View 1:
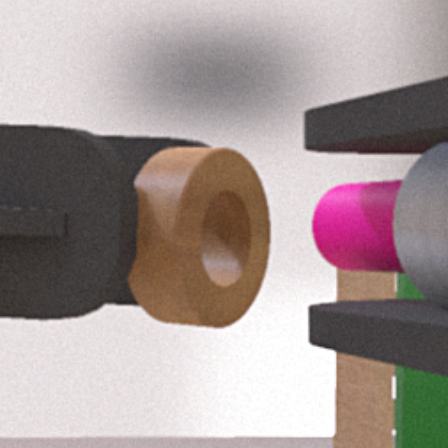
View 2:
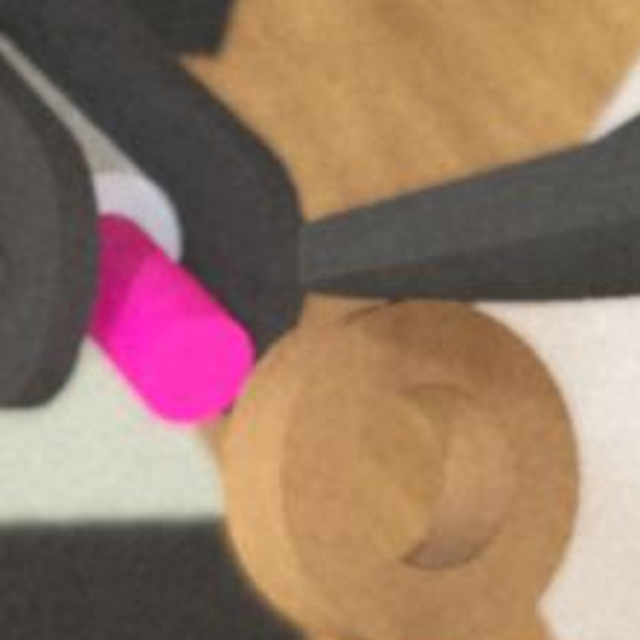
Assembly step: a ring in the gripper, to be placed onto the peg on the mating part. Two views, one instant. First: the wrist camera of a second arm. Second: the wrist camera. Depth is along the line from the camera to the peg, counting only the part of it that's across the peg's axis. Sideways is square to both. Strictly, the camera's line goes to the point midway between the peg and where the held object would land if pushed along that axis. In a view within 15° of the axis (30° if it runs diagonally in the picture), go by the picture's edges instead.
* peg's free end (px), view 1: (349,226)
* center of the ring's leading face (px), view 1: (226,238)
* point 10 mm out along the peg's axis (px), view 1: (302,227)
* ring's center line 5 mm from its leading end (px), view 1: (193,236)
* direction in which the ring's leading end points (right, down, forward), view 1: [0.80, 0.00, -0.60]
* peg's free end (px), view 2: (196,371)
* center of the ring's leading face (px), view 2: (367,476)
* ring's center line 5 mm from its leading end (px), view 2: (410,476)
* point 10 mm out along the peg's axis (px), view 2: (256,437)
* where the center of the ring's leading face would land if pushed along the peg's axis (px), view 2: (224,326)
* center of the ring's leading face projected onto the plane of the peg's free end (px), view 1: (318,238)
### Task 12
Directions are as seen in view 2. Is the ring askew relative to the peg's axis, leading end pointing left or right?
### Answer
left
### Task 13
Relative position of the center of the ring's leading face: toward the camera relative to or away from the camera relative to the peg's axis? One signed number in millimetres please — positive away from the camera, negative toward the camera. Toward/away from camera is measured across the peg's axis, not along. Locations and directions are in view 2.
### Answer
-1.4
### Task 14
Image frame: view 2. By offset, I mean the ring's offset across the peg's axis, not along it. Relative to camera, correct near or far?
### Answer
Far
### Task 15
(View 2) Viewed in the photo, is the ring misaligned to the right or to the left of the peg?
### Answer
Right
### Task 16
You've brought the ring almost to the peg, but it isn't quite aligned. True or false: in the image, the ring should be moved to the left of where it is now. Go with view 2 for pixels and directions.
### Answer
True
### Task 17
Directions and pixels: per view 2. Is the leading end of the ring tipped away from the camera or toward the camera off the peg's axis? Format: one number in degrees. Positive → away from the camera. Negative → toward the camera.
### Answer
22.4
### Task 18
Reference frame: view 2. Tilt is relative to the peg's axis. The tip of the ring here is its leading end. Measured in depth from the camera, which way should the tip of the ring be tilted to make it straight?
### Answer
Toward the camera
